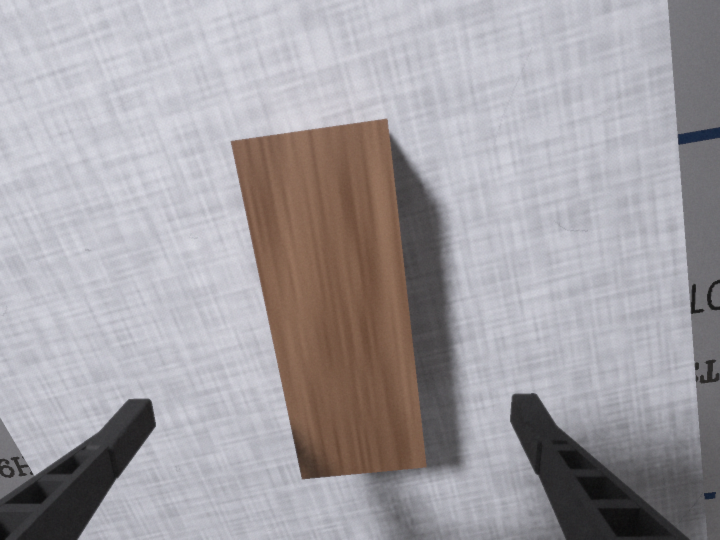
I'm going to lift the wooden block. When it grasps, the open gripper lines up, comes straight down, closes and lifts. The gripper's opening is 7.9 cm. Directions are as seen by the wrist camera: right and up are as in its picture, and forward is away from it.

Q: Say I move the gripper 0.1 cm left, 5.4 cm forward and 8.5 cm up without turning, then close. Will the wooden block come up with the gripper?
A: No

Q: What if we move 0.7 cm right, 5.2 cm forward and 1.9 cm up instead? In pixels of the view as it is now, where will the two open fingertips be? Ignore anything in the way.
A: [244, 308] and [478, 303]

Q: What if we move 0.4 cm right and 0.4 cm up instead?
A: [170, 396] and [526, 391]
